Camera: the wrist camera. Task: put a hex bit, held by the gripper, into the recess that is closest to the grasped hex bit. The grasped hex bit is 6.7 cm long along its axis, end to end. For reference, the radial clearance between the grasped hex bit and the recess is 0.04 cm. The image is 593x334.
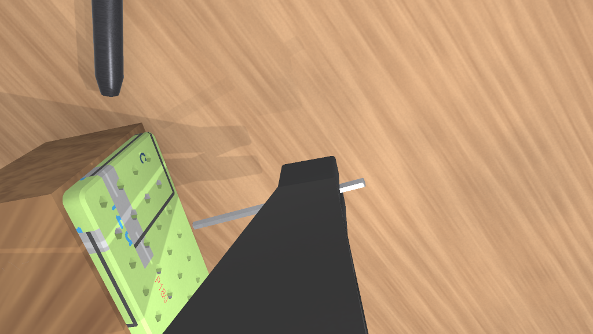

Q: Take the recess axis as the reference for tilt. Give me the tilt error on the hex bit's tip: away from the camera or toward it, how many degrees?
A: Away from the camera, 10°
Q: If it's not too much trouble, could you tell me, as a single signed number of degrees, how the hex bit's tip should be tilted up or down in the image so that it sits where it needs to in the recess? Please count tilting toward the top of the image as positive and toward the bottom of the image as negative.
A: +5°
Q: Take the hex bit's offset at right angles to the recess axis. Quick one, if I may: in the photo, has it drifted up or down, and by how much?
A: Down, 2.3 mm
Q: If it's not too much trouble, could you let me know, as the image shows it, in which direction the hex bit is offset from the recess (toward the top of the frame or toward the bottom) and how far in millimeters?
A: Toward the bottom of the frame, 2.3 mm
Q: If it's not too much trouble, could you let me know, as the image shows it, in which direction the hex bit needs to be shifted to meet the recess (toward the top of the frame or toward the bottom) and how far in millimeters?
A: Toward the top of the frame, 2.3 mm
